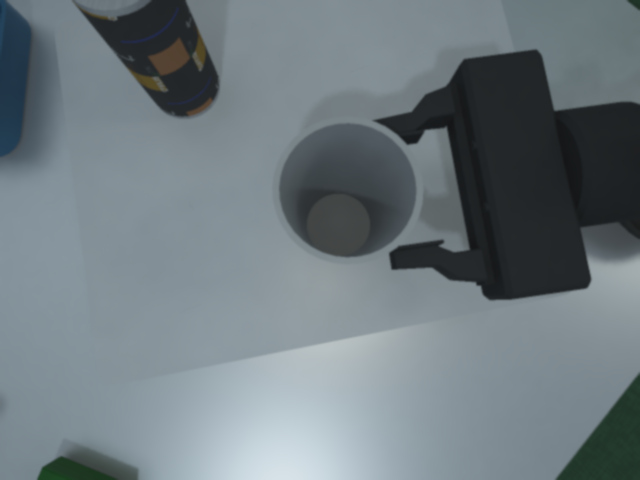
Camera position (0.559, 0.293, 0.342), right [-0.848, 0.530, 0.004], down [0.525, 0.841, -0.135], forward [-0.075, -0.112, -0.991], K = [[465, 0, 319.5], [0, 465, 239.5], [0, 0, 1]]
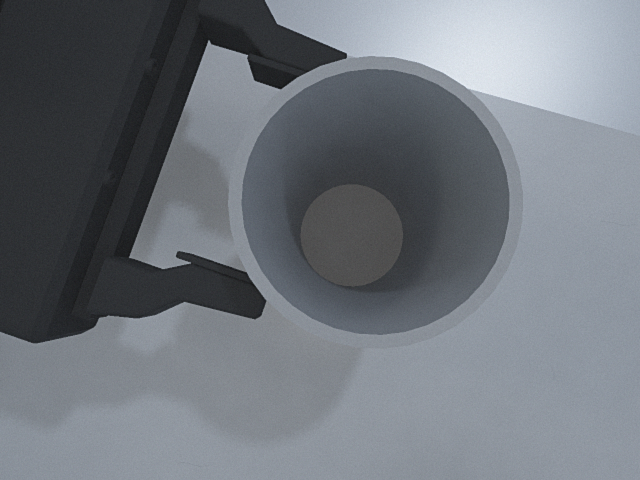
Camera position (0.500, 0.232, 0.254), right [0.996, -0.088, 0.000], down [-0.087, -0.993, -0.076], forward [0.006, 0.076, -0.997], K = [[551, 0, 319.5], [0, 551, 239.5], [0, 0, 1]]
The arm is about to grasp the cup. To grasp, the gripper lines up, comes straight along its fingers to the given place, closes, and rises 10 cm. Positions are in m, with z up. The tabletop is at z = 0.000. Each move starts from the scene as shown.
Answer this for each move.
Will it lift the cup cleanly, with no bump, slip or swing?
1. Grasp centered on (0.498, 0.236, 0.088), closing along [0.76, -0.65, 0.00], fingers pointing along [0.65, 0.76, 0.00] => No
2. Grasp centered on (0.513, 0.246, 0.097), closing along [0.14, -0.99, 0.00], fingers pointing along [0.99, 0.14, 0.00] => No
